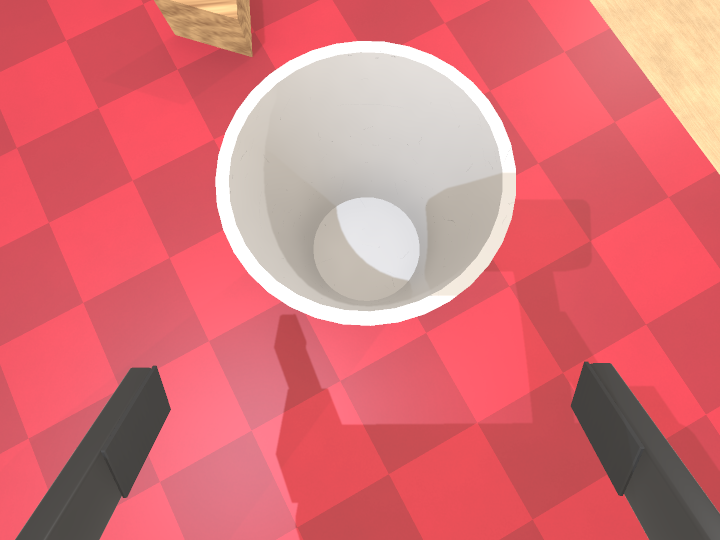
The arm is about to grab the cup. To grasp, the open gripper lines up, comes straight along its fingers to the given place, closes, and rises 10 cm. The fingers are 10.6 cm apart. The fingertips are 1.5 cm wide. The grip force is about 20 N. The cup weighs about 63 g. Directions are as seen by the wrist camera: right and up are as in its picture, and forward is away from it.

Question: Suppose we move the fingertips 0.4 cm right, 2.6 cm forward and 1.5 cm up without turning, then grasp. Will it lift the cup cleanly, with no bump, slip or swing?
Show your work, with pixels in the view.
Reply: Open fingertips: (212, 319) and (547, 315)
Their height above the table: 5.6 cm
Way in: clear.
The fingers overlap it by 1.2 cm from their tips.
They only catch its edge, so the first finger pushes it aside.
Answer: No.
